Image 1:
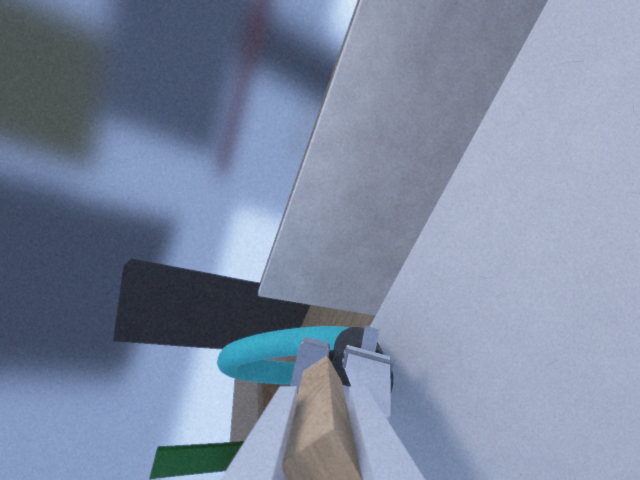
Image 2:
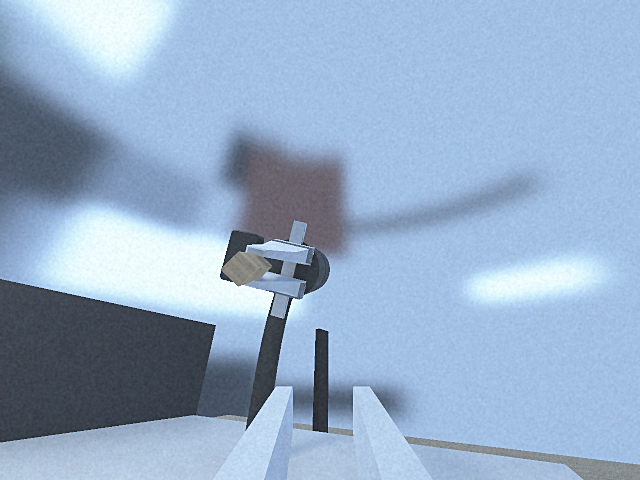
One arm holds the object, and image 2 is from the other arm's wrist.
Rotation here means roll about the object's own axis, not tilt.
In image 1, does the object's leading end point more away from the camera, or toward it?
away

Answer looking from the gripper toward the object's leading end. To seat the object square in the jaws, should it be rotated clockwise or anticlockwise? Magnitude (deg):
30.8 degrees clockwise

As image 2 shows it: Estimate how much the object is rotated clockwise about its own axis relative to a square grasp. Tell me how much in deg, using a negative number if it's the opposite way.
30.8

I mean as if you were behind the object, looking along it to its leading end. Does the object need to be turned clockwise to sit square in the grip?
yes

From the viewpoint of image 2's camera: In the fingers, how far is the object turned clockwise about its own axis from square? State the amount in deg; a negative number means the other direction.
30.8
